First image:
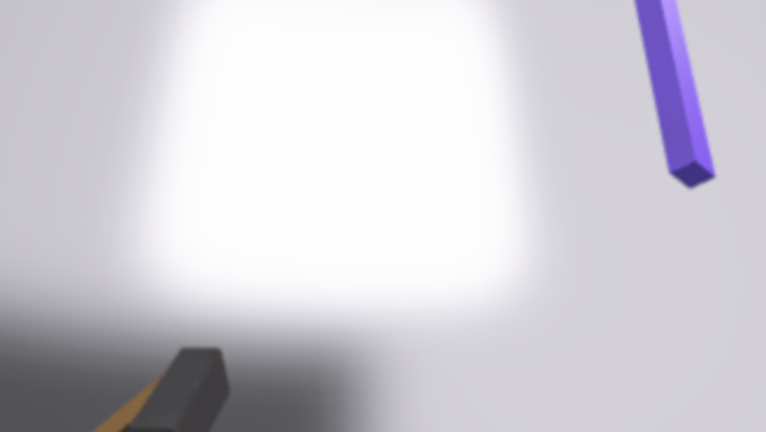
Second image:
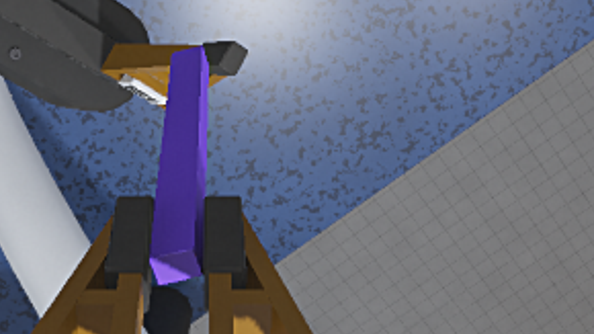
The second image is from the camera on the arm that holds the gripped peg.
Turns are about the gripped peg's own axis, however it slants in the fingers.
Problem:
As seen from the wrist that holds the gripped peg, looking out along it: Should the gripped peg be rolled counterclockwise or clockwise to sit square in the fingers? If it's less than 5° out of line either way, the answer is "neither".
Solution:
Clockwise
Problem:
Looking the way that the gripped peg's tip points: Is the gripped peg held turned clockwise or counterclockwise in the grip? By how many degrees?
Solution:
16.0° counterclockwise
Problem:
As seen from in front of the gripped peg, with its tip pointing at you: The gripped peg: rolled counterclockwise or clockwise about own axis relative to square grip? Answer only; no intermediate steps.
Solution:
Clockwise
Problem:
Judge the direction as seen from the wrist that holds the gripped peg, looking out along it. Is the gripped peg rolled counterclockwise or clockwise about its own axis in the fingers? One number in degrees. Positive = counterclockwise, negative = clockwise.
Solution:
16.0
